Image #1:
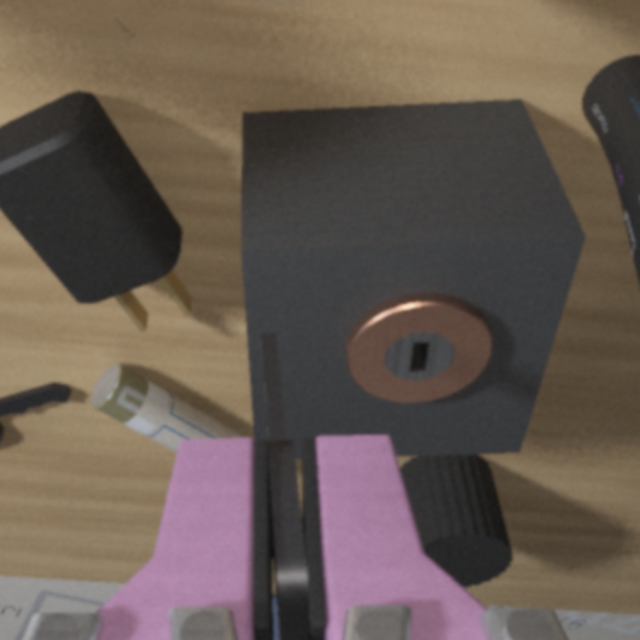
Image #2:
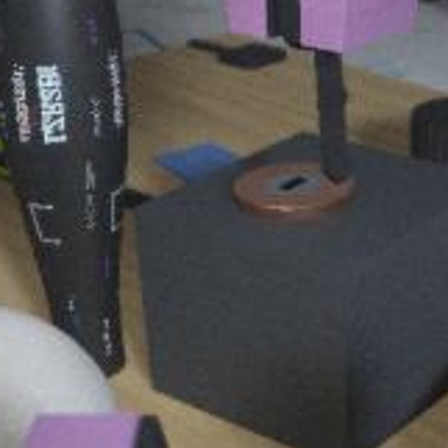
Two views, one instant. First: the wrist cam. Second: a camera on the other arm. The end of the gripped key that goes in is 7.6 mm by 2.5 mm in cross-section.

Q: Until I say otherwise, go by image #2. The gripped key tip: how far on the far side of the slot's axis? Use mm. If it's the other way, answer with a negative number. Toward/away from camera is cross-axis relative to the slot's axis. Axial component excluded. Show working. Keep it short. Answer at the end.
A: Image #2: leading end at (339, 181), slot at (293, 183)
Image #1: leading end at (268, 338), slot at (419, 356)
Let g be the gap along the axis, d the offset away from image #2's camera, and s the offset to the right in image #2
s ≈ 9.8 mm
In image #2 it looks 0.0 mm out along the axis: 0.93 g + 0.37 d - 0.01 s = 0.0
In image #1 it looks -23.7 mm across the axis (right is positive): 0.44 d - 0.9 s = -23.7
Solving: g = 13.6 mm, d = -33.8 mm
Final answer: -33.8
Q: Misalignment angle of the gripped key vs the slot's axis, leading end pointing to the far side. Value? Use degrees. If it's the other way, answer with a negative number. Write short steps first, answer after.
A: If it were straight, the gripped key would be seen about 68° from end-on
It's seen about 70° from end-on
Its back end leans 70 - 68 = 2° to the far side, so its leading end points to the near side
Final answer: -2
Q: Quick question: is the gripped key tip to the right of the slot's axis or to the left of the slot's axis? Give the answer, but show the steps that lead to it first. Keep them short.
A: Leading end at (339, 181), slot at (293, 183)
Gap along the axis ≈ 13.6 mm
Pushed straight in, it lands at (341, 243)
Its miss has a component of 45.5 px right
Scale that way ≈ 4.64 px/mm
Offset = 45.5 / 4.64 = 9.8 mm
Final answer: Right
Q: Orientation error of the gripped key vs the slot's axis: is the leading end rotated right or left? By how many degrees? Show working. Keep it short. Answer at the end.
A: Leading end at (339, 181)
20 mm back along its center line: (333, 85)
If it were straight, that would be at (337, 85)
The difference has a component of 3.6 px left
At about 5.16 px/mm, that's 3.6 / 5.16 = 0.7 mm
Its back end leans asin(0.7 / 20) = 2° that way, so its leading end points right
Final answer: 2° right
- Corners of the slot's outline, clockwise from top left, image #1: (413, 342), (429, 341), (425, 371), (409, 371)
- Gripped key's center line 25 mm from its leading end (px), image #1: (278, 457)
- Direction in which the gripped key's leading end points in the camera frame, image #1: [-0.04, -0.71, 0.70]
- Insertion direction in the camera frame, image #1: [0.01, -0.71, 0.70]
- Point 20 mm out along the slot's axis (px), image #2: (290, 100)
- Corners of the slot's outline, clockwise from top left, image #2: (276, 188), (299, 176), (310, 179), (287, 190)
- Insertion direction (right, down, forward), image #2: [0.00, 0.90, 0.44]
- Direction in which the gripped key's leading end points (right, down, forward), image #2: [0.03, 0.91, 0.41]
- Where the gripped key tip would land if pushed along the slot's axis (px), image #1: (266, 285)
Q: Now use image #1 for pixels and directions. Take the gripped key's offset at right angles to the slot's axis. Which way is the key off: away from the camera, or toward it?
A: toward
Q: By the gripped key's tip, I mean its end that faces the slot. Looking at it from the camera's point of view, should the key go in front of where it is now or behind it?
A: behind
